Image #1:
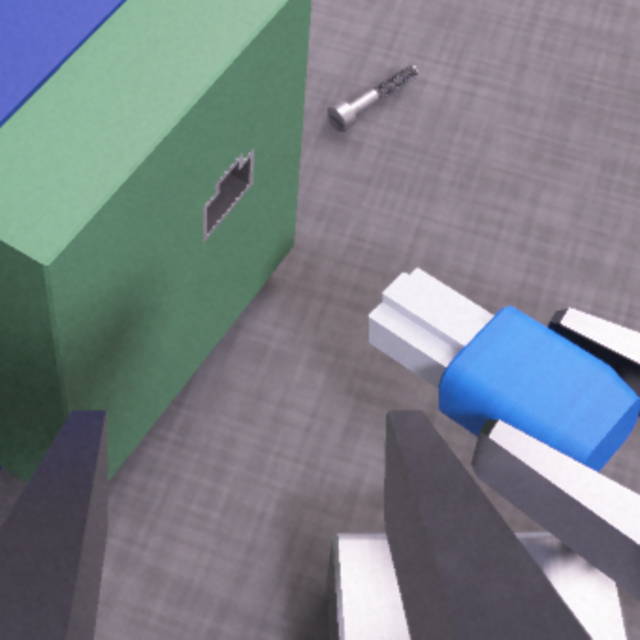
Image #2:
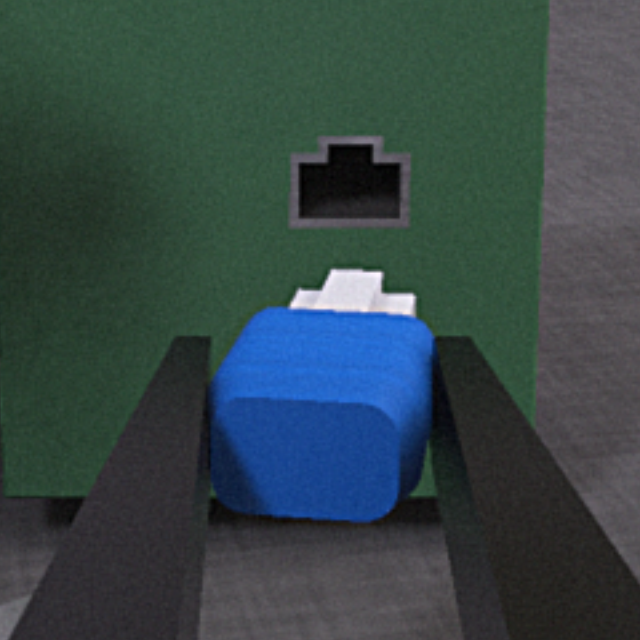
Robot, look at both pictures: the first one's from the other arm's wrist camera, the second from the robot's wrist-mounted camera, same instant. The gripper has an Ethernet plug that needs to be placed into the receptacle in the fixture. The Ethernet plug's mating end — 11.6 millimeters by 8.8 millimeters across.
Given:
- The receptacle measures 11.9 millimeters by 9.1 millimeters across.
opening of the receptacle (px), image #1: (228, 195)
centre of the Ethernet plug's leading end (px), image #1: (392, 304)
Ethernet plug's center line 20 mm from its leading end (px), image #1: (501, 375)
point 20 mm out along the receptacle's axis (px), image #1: (339, 254)
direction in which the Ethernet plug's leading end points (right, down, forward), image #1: [-0.73, -0.45, 0.52]
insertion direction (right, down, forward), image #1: [-0.83, -0.43, 0.36]
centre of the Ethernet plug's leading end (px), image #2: (356, 324)
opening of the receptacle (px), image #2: (349, 190)
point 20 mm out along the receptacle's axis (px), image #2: (357, 247)
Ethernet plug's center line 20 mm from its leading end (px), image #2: (332, 386)
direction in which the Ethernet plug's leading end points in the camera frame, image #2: [0.15, -0.11, 0.98]
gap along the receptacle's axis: 3.0 cm
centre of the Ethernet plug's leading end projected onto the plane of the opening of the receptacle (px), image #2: (345, 227)
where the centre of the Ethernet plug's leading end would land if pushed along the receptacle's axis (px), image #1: (226, 215)
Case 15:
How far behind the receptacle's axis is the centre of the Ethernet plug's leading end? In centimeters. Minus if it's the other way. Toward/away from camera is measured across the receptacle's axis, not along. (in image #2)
+0.4
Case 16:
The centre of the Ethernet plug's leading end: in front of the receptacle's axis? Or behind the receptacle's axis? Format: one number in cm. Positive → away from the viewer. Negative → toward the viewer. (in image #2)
+0.4
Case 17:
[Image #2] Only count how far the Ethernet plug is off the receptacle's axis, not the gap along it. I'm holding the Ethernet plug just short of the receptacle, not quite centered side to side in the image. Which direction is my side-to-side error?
Leftward.
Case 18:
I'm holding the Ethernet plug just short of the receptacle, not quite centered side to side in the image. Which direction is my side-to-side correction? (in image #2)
Rightward.
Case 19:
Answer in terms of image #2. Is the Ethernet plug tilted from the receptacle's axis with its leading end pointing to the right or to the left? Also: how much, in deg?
8° right
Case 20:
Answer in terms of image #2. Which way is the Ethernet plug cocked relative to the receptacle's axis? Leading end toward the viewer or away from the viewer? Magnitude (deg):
7° away
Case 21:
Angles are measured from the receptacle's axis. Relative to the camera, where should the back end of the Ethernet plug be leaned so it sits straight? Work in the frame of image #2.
Away from the camera
